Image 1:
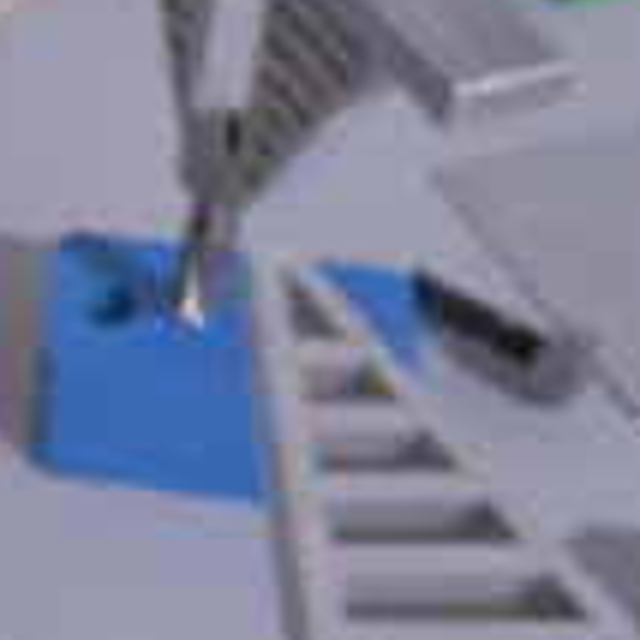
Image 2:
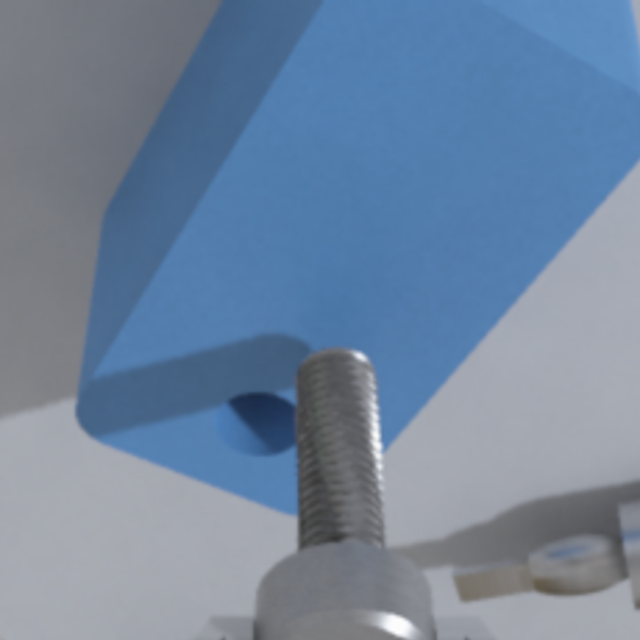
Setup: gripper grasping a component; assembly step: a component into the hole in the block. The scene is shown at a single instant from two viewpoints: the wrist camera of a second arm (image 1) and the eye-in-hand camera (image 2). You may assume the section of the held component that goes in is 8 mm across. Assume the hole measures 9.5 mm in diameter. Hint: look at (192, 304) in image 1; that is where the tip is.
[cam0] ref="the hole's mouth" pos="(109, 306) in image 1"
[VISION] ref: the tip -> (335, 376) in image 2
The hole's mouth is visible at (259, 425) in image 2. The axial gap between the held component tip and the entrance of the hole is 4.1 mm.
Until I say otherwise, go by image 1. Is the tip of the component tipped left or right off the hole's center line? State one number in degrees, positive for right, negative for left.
-2

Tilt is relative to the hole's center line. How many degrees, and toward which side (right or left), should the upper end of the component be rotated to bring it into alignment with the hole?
2° to the left

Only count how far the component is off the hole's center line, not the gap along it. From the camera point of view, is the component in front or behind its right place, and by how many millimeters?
In front, 1 mm
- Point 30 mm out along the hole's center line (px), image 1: (127, 170)
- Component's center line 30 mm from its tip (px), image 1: (226, 167)
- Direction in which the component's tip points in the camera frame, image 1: [-0.05, 0.70, 0.71]
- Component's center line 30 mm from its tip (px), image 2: (343, 613)
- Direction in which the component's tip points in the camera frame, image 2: [-0.03, -0.79, 0.61]
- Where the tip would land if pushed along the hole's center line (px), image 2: (336, 346)
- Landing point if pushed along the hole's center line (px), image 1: (189, 321)
